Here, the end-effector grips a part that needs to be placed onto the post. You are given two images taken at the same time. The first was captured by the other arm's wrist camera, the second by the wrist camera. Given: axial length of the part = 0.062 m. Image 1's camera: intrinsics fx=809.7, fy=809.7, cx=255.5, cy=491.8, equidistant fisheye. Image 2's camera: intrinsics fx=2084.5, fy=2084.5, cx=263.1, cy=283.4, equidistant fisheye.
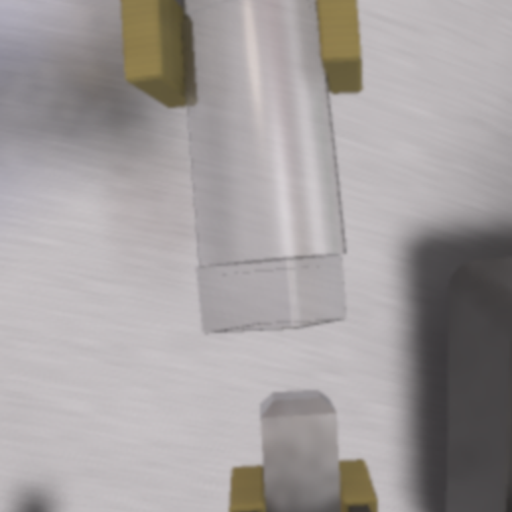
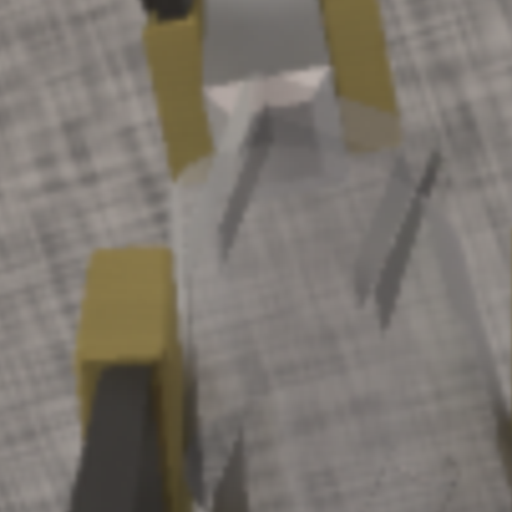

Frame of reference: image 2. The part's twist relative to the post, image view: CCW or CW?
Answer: CW

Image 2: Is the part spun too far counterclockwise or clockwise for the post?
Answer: Clockwise

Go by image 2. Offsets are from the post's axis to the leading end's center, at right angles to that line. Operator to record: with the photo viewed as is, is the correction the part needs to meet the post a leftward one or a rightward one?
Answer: Leftward

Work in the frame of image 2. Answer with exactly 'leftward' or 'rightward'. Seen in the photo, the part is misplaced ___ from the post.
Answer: rightward

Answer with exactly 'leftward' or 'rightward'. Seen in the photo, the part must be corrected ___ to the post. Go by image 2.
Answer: leftward

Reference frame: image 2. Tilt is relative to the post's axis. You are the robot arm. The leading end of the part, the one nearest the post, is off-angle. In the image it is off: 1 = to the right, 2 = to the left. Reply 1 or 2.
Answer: 2

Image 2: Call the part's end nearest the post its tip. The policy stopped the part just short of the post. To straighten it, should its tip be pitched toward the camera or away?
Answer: Its tip should be pitched away from the camera.

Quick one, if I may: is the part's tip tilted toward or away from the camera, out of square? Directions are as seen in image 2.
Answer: Toward

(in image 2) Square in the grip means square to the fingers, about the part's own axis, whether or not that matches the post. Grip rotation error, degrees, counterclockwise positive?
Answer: -23°
